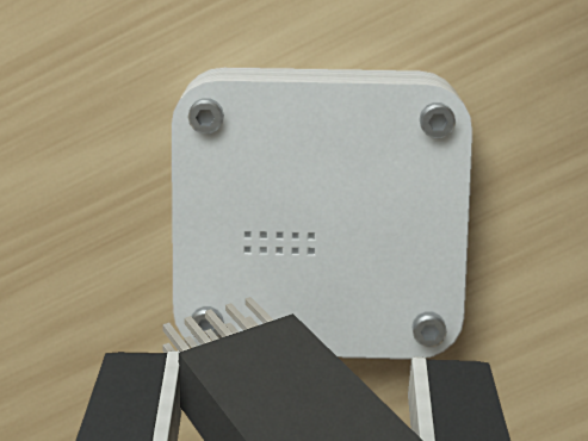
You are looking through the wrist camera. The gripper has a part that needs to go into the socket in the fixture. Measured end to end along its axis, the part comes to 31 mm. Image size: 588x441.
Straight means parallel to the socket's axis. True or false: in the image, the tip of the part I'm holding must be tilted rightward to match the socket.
True

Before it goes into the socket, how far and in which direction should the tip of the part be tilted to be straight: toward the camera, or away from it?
2° away from the camera

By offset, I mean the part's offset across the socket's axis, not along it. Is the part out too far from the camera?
No

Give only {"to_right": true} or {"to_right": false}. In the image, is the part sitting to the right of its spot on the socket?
{"to_right": false}
